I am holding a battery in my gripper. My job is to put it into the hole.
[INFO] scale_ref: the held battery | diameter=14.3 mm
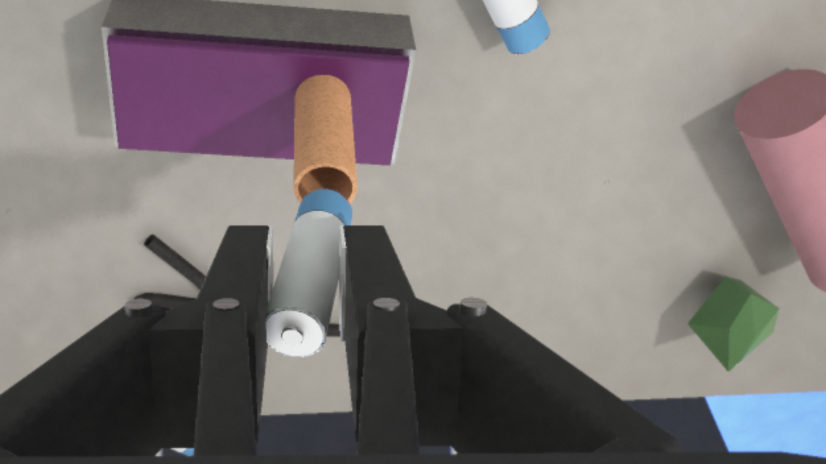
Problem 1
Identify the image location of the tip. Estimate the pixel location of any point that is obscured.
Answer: (326, 211)

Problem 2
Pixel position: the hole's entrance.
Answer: (325, 188)

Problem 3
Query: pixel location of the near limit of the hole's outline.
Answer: (324, 166)

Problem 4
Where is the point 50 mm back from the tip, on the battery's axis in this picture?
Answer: (293, 333)

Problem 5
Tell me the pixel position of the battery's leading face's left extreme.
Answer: (299, 210)

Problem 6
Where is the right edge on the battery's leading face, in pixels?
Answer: (352, 213)

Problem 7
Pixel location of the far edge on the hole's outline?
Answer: (326, 209)

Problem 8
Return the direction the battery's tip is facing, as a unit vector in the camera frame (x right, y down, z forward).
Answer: [0.15, -0.58, 0.80]

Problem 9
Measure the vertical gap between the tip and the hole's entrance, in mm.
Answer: 8.5 mm

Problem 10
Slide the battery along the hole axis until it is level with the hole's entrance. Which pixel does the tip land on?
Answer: (325, 191)

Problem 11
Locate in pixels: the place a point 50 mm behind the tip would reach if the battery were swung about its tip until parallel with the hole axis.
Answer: (330, 358)

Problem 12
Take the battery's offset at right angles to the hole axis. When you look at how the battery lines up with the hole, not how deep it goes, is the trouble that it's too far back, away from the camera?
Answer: Yes

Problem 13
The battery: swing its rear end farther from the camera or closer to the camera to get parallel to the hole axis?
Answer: farther

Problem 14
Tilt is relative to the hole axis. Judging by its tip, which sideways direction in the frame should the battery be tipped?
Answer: Left

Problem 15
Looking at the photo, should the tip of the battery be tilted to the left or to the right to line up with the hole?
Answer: To the left.
